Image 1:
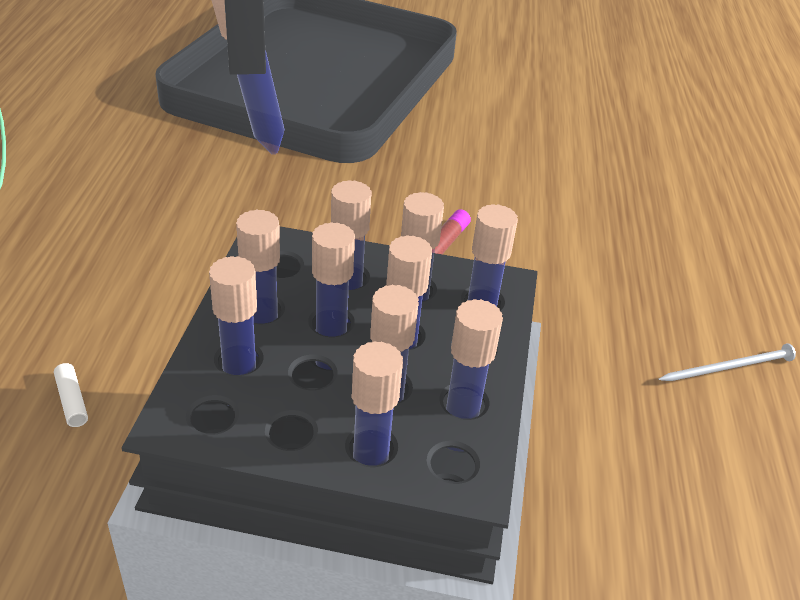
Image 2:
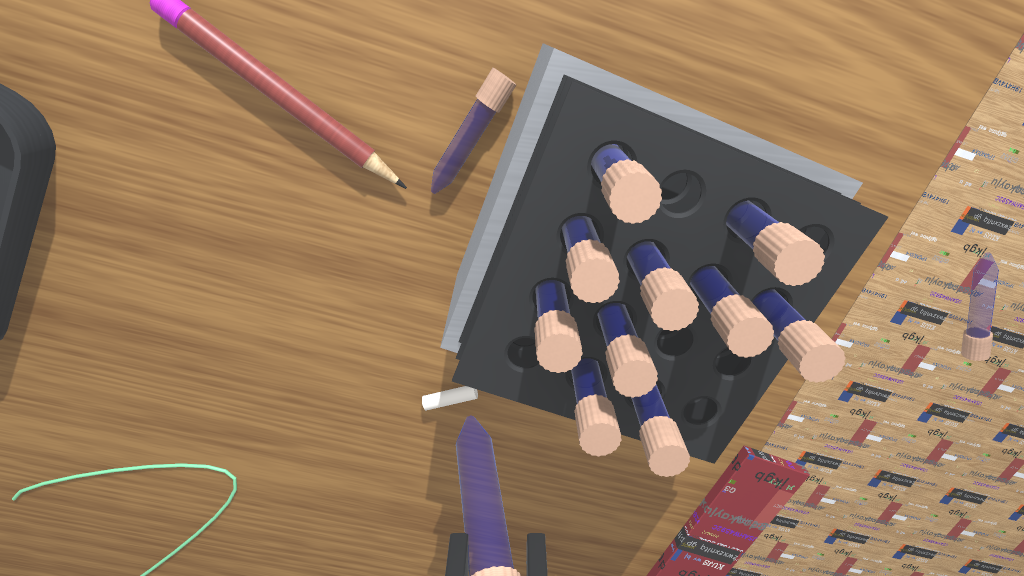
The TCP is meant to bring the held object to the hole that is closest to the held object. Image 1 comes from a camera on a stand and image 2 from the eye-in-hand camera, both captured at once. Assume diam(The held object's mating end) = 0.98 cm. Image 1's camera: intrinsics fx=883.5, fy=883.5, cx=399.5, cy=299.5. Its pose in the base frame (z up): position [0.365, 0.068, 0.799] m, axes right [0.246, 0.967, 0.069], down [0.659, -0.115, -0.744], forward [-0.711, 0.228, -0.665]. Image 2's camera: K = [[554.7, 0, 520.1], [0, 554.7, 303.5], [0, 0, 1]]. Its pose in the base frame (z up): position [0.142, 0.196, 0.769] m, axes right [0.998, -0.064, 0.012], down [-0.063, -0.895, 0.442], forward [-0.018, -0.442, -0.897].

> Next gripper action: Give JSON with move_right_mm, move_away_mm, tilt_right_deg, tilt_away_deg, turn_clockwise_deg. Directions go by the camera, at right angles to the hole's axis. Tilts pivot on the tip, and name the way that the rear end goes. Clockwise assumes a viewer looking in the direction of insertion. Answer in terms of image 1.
{"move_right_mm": 1.6, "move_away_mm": -16.1, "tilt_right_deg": 9, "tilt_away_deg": 10, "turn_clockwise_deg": 0}
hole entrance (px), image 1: (282, 264)
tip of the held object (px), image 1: (274, 152)
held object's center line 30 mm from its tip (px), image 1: (254, 76)
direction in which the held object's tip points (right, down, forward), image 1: [0.08, 0.60, 0.80]
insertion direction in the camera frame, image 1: [-0.07, 0.74, 0.67]
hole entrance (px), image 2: (525, 354)
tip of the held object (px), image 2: (470, 418)
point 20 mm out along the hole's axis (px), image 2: (526, 389)
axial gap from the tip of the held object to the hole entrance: 3.33 cm
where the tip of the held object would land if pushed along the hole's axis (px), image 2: (477, 356)
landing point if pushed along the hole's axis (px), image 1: (276, 234)
